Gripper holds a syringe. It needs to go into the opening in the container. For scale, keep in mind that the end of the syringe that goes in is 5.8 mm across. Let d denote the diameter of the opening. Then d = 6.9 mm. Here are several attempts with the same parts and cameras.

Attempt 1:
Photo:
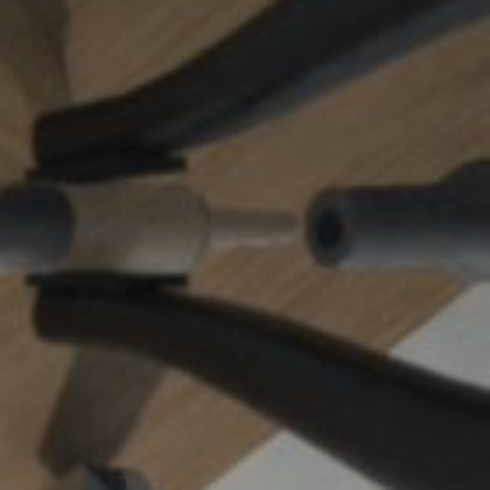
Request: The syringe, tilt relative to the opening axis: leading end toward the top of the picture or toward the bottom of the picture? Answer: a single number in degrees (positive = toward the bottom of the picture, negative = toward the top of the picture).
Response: +2
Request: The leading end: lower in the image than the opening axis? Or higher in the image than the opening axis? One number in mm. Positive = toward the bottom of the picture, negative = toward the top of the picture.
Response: -0.6
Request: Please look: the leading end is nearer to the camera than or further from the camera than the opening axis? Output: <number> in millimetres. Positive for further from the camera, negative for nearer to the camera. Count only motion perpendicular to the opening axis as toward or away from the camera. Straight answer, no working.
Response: -5.9
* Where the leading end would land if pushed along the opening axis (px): (353, 224)
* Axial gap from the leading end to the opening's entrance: 10.7 mm

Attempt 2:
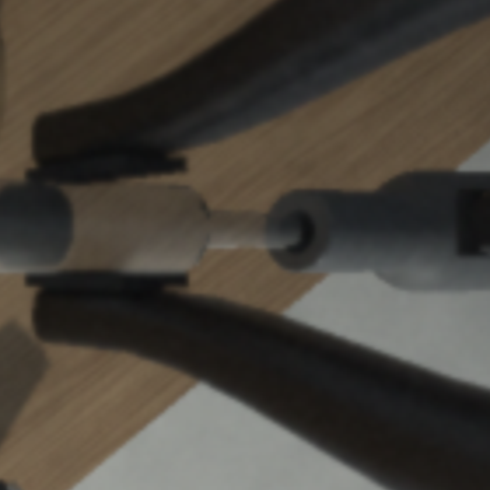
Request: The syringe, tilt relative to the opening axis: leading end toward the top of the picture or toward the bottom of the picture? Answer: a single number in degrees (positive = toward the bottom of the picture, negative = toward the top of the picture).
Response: +1
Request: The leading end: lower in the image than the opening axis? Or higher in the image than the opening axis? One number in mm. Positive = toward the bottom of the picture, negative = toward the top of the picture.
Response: -0.2
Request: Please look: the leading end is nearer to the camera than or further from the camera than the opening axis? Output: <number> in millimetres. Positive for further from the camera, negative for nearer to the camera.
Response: -3.4
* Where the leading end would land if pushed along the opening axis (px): (314, 230)
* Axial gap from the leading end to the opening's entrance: 5.1 mm

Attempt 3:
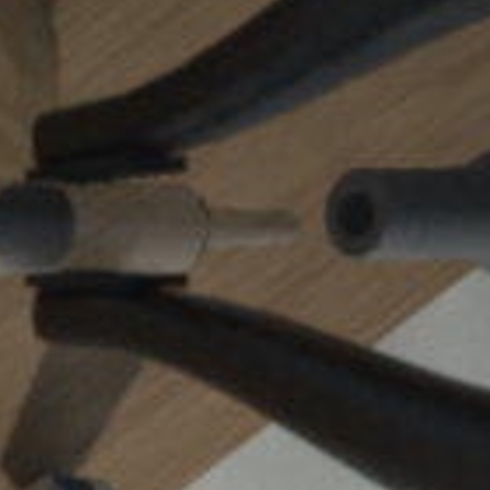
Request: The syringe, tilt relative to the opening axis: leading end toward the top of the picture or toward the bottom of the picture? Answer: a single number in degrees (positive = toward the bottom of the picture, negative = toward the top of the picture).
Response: +1
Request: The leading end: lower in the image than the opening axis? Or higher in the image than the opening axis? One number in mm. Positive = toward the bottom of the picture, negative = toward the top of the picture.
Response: +1.7
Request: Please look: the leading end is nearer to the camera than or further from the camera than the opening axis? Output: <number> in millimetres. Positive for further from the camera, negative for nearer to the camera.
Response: +9.3
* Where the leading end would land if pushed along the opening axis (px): (308, 227)
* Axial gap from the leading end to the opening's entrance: 3.8 mm

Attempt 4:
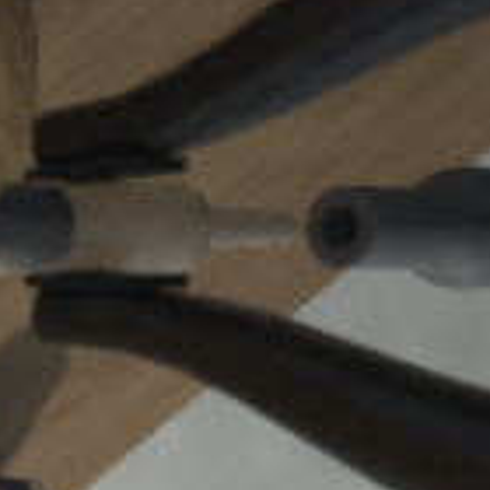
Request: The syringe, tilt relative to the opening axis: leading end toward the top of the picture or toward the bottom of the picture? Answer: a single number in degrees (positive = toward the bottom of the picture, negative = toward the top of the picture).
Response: 0
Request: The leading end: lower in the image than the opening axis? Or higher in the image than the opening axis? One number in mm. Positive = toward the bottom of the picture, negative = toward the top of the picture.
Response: 0.0
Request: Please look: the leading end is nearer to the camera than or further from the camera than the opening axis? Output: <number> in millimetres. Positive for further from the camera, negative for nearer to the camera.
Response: 0.0
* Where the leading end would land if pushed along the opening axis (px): (338, 227)
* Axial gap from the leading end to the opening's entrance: 10.8 mm

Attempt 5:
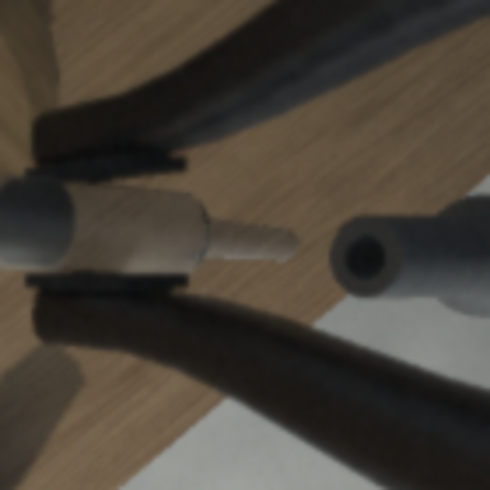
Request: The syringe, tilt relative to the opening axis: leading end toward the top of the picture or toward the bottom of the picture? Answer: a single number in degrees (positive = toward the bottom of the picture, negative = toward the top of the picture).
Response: +4
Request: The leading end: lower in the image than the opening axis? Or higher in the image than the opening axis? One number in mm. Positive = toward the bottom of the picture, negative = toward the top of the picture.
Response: -2.0
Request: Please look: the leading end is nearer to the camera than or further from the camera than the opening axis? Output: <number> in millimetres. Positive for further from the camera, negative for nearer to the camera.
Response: +2.2
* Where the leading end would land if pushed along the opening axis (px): (351, 244)
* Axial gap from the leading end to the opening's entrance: 13.6 mm
